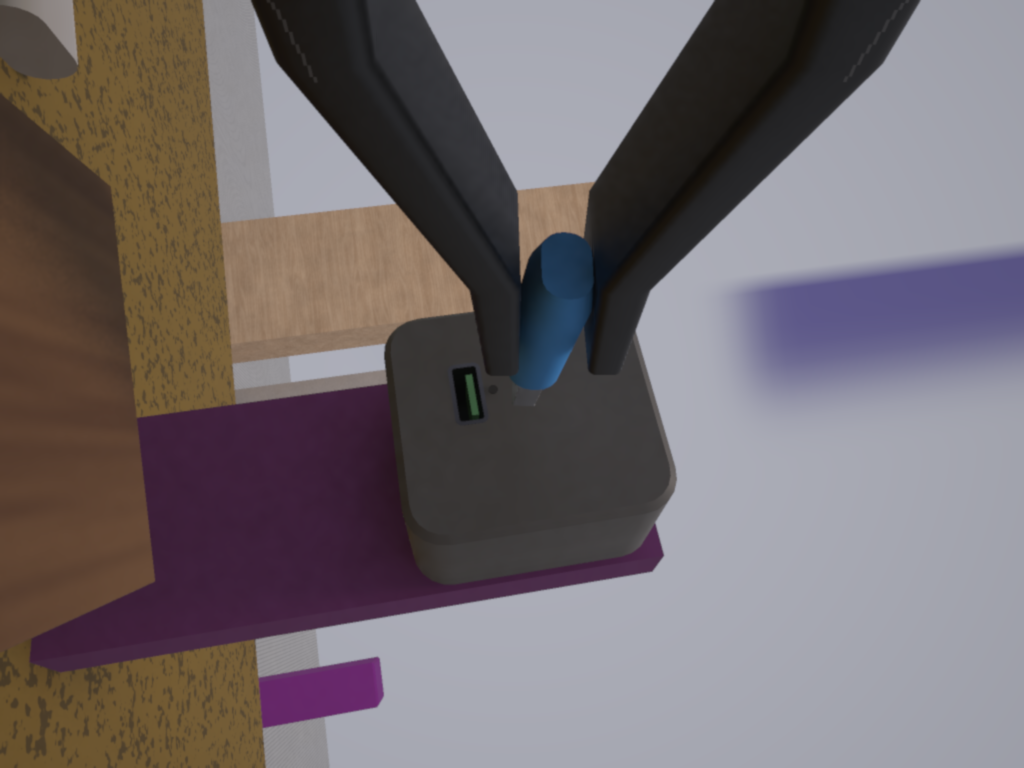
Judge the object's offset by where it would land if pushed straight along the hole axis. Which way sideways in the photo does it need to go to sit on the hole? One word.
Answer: left
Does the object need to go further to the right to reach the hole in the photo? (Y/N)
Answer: N
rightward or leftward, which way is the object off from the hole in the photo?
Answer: rightward
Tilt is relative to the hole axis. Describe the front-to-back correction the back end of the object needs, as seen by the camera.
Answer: Leaning away from the camera
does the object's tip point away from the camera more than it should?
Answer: yes
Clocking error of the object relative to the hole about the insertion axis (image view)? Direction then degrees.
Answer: CW 9.1 deg
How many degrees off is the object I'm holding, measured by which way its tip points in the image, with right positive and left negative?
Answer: -5.7°
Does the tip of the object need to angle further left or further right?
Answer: Further right
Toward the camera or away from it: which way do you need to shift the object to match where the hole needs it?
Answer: Away
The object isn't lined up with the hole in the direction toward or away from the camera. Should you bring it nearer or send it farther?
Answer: Farther
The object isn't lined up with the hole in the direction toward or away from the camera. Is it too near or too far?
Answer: Too near
